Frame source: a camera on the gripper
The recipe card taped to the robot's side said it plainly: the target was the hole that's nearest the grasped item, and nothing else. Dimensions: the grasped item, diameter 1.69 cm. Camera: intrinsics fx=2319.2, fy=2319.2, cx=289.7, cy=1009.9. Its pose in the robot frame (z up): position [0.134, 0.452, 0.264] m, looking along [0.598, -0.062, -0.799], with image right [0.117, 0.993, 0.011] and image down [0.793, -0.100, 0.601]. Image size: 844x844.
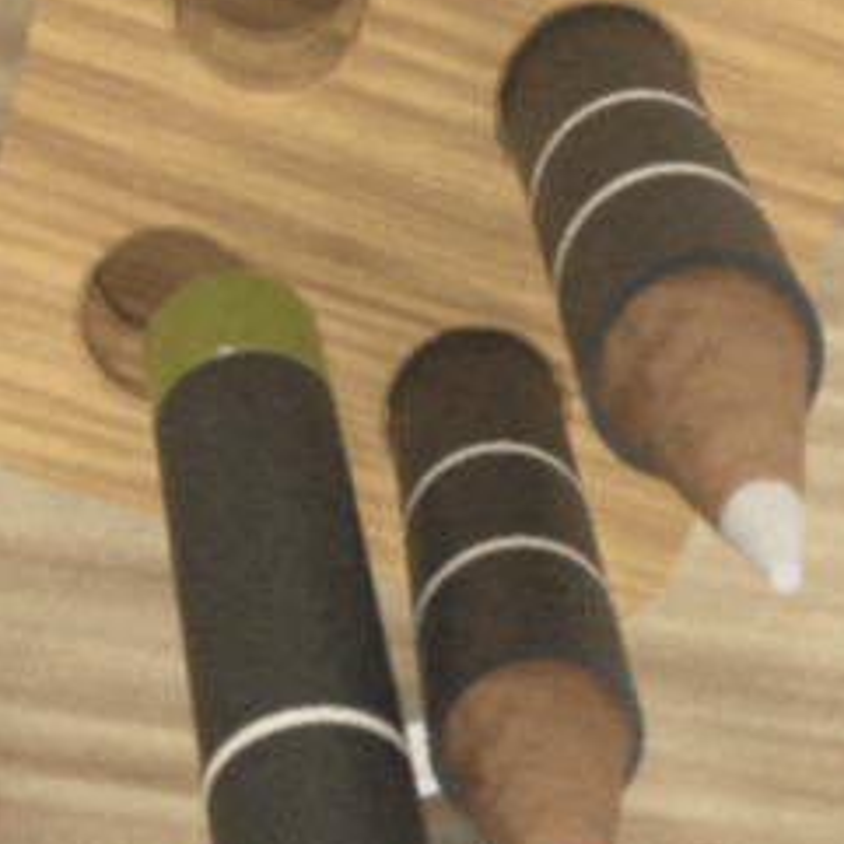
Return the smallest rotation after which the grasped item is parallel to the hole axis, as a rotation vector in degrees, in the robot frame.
[5, -16, 0]
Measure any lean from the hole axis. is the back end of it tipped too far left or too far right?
right
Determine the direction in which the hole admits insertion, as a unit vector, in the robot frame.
[0.00, 0.00, -1.00]
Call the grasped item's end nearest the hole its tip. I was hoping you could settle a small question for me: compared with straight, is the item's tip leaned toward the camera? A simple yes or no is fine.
Yes
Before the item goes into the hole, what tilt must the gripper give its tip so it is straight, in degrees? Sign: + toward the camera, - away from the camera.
-15°
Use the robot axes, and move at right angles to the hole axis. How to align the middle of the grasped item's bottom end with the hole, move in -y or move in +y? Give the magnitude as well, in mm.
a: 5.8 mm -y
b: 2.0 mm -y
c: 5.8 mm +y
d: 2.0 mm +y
a
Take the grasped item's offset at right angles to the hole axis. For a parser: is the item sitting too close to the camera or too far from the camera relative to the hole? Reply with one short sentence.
It is too close to the camera.
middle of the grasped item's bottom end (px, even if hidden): (230,343)
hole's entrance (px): (170,322)
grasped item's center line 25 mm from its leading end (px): (261,518)
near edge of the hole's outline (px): (175,232)
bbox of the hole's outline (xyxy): [80, 232, 261, 409]
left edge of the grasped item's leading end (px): (152,344)
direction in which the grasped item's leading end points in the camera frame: [-0.12, -0.79, 0.61]
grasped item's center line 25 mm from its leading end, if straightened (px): (227,452)
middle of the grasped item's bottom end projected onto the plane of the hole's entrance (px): (231,318)
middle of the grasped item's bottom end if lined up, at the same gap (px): (168,347)
